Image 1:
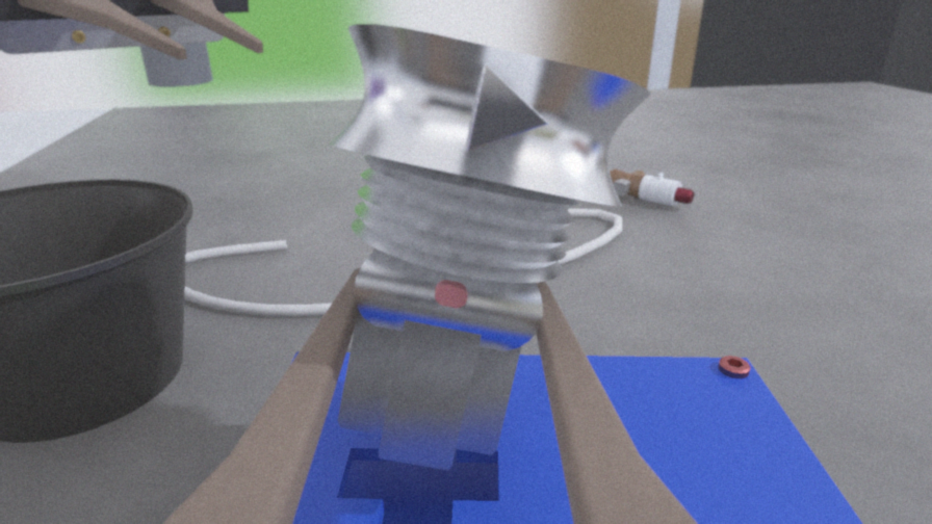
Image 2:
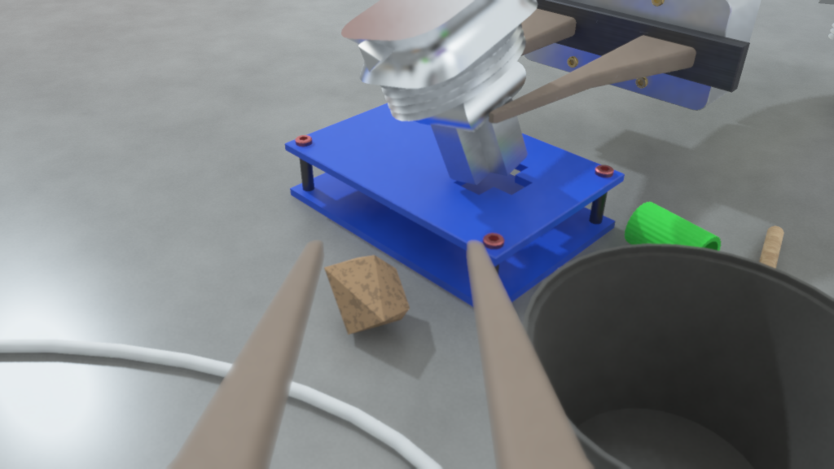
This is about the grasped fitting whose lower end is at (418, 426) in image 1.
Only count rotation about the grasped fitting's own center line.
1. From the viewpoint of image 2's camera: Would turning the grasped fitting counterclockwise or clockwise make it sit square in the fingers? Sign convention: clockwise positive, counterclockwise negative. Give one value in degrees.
2
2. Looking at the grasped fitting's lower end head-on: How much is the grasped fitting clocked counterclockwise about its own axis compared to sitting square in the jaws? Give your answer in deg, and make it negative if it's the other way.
-2
